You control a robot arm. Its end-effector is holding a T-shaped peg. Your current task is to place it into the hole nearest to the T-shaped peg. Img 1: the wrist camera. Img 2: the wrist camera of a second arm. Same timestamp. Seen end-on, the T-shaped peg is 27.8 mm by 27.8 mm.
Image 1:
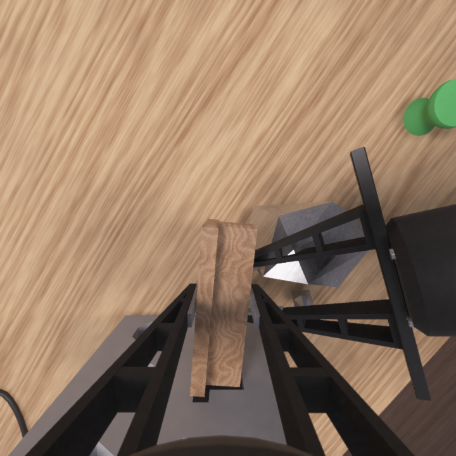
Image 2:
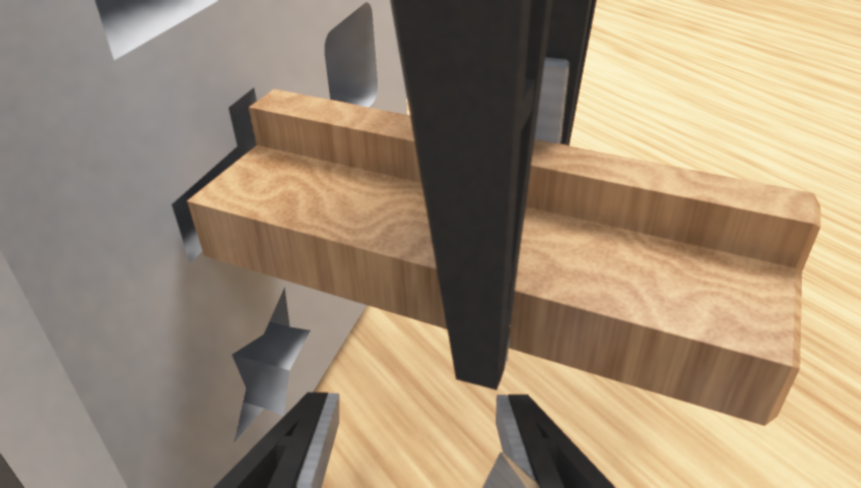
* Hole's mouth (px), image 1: (219, 380)
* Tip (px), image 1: (216, 378)
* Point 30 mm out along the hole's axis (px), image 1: (219, 335)
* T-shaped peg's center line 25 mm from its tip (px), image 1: (219, 341)
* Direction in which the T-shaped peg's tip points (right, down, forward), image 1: [-0.09, 0.98, 0.16]
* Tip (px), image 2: (238, 186)
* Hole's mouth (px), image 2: (227, 190)
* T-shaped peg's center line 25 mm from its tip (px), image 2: (354, 216)
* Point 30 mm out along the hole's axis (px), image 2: (375, 219)
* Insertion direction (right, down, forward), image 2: [-0.94, -0.19, 0.28]
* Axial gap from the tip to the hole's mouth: 1.1 mm
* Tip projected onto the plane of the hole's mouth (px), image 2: (233, 185)
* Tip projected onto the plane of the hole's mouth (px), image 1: (216, 380)
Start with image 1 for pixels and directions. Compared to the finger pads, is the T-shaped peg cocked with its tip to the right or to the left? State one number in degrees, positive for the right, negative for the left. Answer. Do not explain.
-4
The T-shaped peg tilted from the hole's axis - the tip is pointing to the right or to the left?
Left
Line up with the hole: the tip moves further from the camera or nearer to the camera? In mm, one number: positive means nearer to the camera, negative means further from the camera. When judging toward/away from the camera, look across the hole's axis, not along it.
0.3
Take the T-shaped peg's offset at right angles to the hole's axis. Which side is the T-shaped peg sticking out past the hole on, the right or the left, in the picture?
left
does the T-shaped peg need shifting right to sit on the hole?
yes
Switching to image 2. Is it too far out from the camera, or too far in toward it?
Too far out from the camera, 1.7 mm.
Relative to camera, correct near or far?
Near
